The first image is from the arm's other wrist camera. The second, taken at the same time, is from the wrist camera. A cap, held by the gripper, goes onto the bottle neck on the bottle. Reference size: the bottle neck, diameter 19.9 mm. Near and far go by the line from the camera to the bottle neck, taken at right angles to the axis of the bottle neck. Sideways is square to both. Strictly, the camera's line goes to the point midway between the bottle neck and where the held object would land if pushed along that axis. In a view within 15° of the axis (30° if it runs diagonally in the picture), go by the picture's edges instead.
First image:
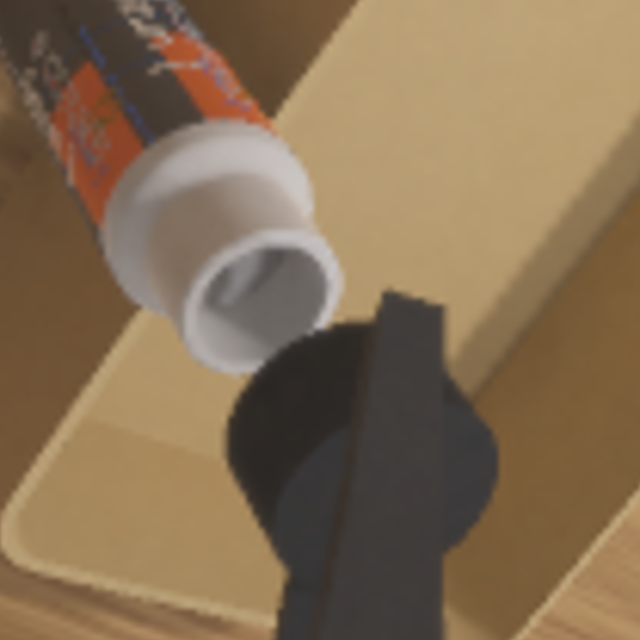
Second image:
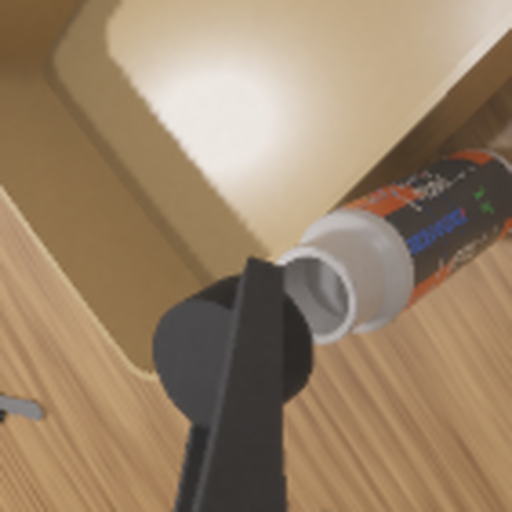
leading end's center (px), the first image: (334, 415)
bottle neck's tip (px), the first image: (262, 305)
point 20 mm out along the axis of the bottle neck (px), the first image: (336, 416)
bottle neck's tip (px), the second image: (311, 296)
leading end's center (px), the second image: (254, 339)
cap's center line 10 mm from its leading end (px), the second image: (223, 361)
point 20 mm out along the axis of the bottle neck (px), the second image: (254, 330)
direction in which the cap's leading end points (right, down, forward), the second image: [0.45, -0.25, 0.86]
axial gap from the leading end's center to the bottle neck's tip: 21.0 mm
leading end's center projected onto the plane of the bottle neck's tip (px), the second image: (314, 302)
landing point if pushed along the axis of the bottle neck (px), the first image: (257, 298)
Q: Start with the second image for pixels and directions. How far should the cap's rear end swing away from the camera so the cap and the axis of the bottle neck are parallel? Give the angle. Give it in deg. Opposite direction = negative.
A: 1
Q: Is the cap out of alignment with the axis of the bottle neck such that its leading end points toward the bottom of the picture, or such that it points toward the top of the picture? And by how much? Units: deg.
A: up, 2°
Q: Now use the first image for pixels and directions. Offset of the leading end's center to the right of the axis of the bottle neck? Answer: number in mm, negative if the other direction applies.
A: -0.1
